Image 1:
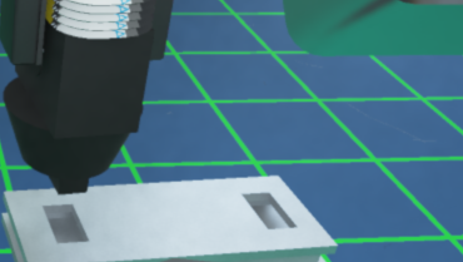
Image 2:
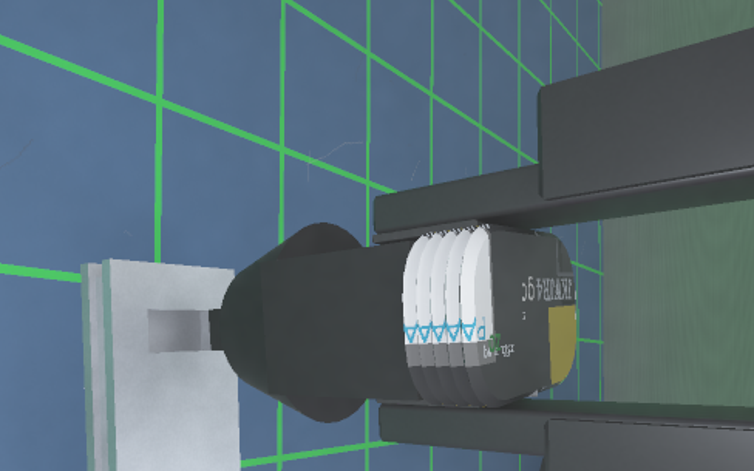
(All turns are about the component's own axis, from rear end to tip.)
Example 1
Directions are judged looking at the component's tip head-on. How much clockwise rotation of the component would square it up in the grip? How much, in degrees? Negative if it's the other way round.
-3
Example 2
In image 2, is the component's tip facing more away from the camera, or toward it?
away
